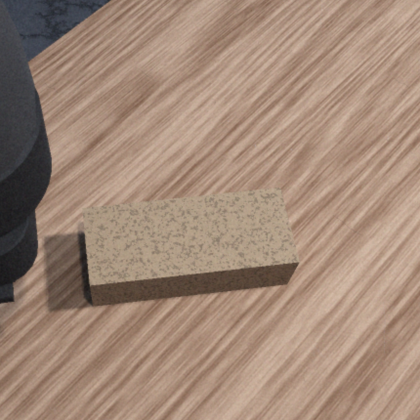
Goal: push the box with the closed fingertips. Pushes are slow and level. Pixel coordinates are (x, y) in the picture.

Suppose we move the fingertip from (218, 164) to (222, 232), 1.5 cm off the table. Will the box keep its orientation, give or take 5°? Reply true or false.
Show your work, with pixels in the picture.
In the picture, it goes mostly down.
The center of mass is at (186, 247).
The push's line passes right of the center of mass.
Pushing down, right of the center of mass, turns it clockwise.
Answer: false
